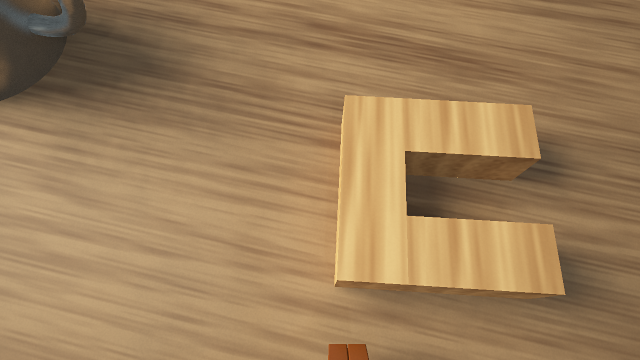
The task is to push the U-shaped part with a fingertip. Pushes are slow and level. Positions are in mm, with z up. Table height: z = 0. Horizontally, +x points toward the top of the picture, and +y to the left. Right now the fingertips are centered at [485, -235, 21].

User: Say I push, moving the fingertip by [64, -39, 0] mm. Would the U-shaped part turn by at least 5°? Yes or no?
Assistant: No

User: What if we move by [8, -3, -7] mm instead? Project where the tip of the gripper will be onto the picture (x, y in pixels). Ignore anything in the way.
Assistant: [351, 332]
